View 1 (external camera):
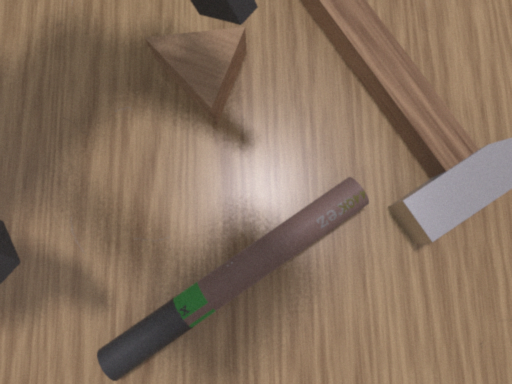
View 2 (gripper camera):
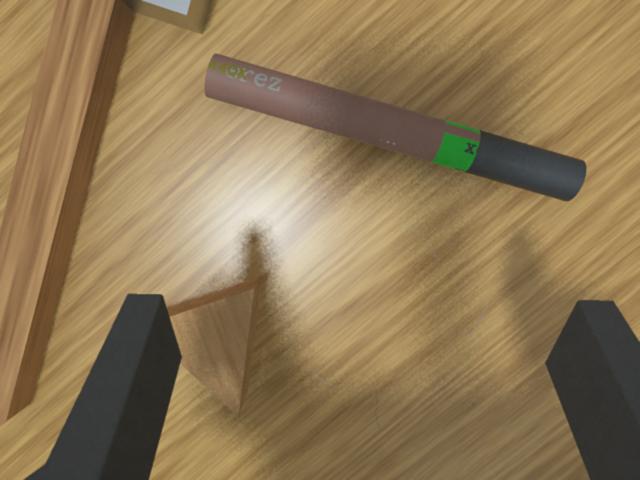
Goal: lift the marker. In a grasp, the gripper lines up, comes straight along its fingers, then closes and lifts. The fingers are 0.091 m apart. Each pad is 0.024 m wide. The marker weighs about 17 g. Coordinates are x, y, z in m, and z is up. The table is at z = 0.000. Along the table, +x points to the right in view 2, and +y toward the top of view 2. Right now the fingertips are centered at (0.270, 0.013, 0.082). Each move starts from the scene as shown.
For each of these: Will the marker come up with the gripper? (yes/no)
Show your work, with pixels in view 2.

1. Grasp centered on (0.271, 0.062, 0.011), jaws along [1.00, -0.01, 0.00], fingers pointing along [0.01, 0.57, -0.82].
Open fingertips: (229, 141) and (477, 144)
Their height above the table: 0.011 m
Way in: a finger hits the marker at (500, 171).
Answer: no

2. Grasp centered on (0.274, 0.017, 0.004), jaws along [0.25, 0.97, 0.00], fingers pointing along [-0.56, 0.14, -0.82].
Open fingertips: (330, 371) and (390, 148)
Their height above the table: 0.004 m
Way in: a finger hits the marker at (461, 144).
Answer: no
